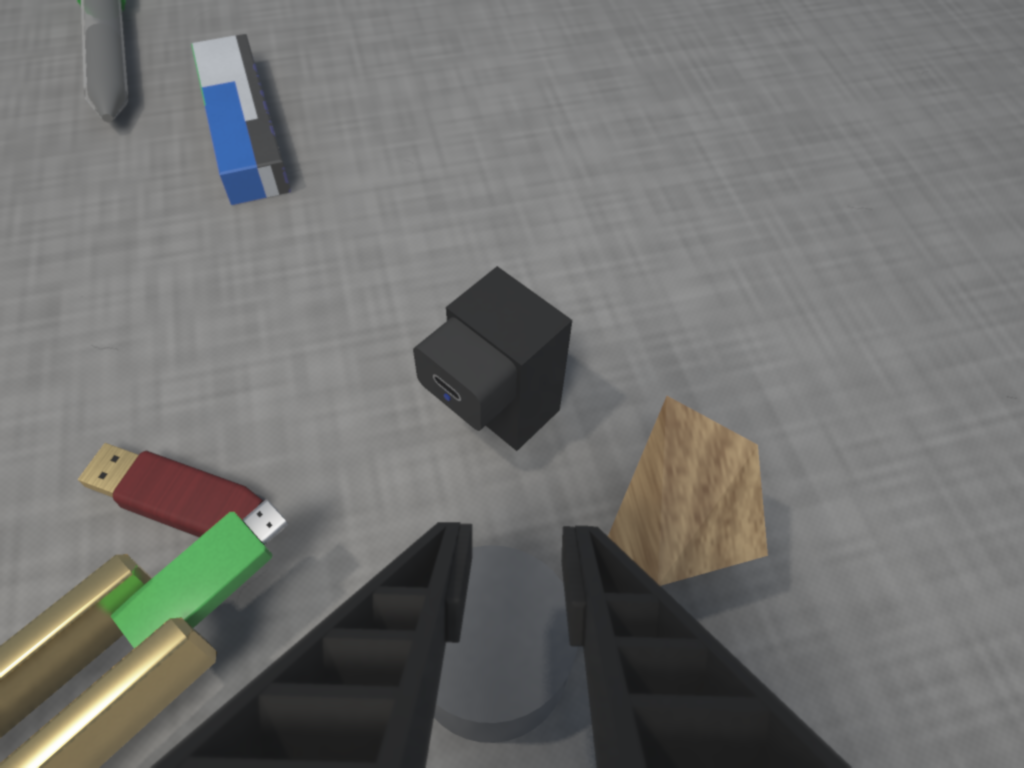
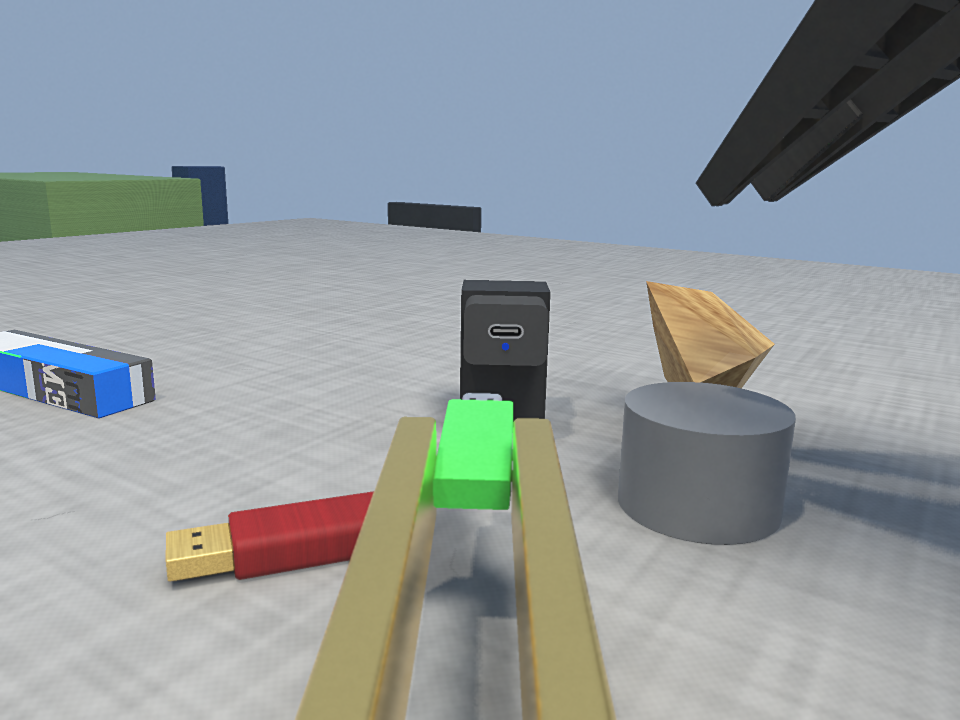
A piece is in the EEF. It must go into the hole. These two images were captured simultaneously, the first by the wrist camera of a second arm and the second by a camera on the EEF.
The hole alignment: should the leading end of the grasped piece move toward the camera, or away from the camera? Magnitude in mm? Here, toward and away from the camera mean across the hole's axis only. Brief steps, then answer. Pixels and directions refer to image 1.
Image 1: tip at (278, 511), hole at (446, 387)
Image 2: tip at (482, 398), hole at (505, 331)
Let g be the gap along the axis, d the offset away from image 1's camera, and s the offset downward in image 1
s ≈ -3.6 mm
In image 1 it looks 46.8 mm out along the axis: 0.94 g + 0.35 d = 46.8
In image 2 it looks 13.7 mm out along the axis: 0.23 g + 0.82 d + 0.53 s = 13.7
Solving: g = 47.7 mm, d = 5.7 mm
=> toward, 5.7 mm
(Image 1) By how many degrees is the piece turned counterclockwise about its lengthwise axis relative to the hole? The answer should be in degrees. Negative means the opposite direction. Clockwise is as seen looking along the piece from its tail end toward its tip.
1
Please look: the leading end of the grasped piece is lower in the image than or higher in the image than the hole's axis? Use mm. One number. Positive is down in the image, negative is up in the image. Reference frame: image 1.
-3.6
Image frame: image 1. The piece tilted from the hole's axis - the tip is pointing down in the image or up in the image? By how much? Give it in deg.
up, 1°
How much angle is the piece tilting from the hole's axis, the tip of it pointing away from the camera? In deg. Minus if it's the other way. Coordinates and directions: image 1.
-6
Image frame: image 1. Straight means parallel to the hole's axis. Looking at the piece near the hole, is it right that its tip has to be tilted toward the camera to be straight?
No
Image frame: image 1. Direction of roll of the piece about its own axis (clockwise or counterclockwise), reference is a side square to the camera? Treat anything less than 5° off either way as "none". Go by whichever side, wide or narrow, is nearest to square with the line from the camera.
counterclockwise
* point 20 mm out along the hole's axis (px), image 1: (385, 439)
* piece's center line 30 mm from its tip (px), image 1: (166, 608)
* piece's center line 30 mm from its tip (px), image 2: (474, 468)
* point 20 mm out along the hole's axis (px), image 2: (507, 349)
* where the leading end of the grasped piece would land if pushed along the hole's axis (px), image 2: (484, 343)
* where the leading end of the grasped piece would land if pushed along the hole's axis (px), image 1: (431, 381)
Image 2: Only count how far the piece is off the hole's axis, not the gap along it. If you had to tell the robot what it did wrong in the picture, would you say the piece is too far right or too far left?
I'd say it's too far left.
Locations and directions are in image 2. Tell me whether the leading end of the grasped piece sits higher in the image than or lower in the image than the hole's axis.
lower
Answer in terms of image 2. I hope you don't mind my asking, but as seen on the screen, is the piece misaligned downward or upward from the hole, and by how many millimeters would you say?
Downward, 3.4 mm
